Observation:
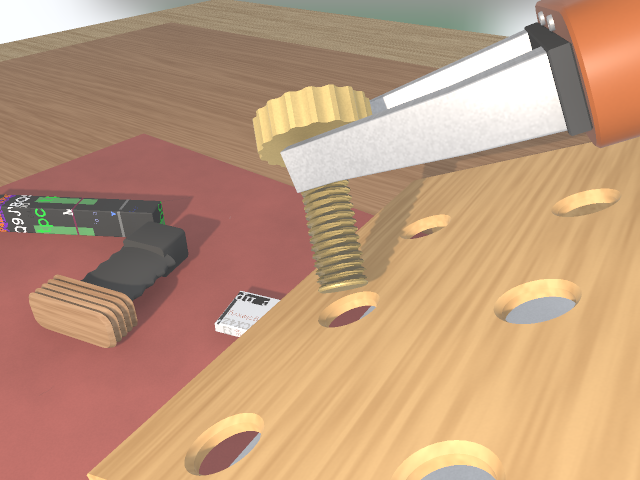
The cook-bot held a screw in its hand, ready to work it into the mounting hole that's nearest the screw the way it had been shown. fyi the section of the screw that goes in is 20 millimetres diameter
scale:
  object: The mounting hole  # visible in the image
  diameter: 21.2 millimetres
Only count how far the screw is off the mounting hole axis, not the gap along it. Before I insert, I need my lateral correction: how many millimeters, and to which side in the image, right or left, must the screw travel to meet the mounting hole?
1.2 mm, left
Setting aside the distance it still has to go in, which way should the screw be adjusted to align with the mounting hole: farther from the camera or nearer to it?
Nearer
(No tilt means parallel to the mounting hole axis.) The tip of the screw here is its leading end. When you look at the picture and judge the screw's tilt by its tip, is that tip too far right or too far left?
The tip is too far left.
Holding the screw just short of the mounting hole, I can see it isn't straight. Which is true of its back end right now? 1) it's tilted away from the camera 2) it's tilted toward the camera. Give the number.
1
